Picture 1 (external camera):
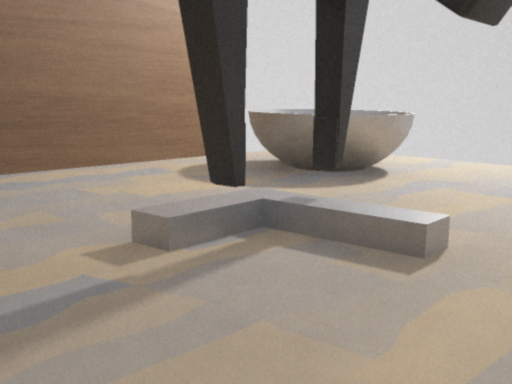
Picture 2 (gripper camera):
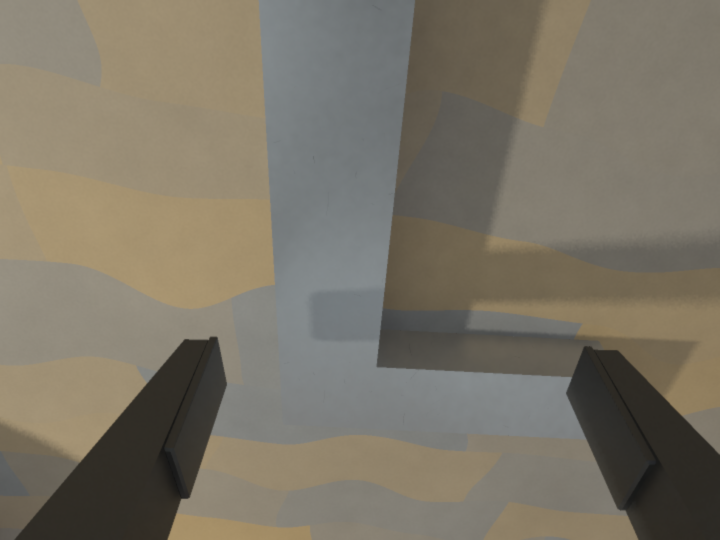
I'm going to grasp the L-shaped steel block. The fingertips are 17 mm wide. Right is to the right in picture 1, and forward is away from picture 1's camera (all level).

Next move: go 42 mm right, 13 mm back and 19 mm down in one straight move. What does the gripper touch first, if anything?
Nothing
